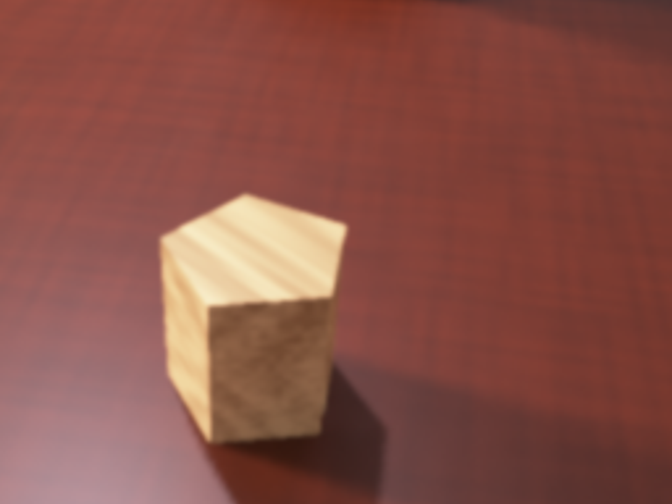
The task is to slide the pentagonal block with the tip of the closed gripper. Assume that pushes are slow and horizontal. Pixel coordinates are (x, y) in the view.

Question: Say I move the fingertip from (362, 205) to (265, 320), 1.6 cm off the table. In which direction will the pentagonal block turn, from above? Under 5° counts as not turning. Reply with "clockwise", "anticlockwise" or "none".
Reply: none
